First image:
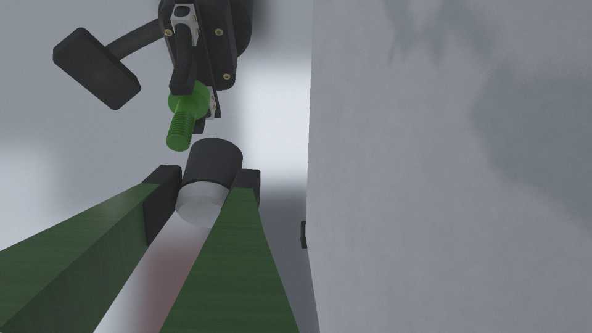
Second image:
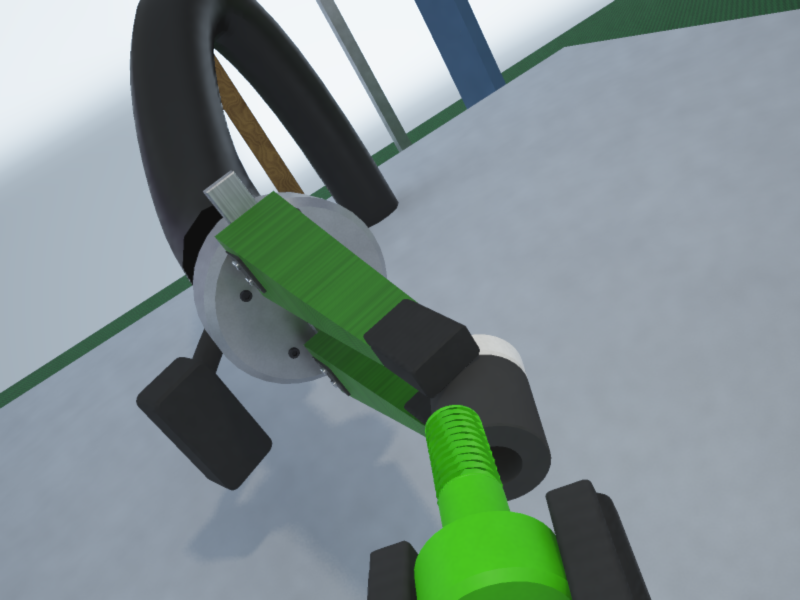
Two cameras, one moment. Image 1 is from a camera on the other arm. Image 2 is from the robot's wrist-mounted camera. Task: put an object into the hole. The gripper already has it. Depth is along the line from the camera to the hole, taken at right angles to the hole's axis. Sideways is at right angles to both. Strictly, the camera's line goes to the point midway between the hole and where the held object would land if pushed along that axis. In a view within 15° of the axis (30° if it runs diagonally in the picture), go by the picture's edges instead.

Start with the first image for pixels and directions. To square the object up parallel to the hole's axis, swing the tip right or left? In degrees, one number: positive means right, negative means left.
-2
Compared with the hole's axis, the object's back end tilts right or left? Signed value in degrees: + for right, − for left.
-2
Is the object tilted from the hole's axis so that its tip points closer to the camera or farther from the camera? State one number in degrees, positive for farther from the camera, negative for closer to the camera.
-7
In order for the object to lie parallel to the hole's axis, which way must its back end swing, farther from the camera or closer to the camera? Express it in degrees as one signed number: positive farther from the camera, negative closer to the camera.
-7
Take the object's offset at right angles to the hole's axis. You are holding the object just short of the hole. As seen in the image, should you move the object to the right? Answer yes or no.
Yes
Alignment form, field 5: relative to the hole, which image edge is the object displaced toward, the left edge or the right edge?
Left edge
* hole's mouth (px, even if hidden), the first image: (217, 154)
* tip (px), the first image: (177, 143)
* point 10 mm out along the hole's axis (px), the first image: (220, 140)
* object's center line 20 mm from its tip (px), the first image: (184, 119)
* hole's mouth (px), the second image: (494, 466)
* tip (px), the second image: (452, 427)
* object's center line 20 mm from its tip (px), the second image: (471, 499)
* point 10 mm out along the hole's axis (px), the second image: (501, 502)
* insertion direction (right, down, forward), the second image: [-0.02, -0.53, 0.84]
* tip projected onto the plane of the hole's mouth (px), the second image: (450, 408)
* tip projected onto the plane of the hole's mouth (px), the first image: (175, 152)
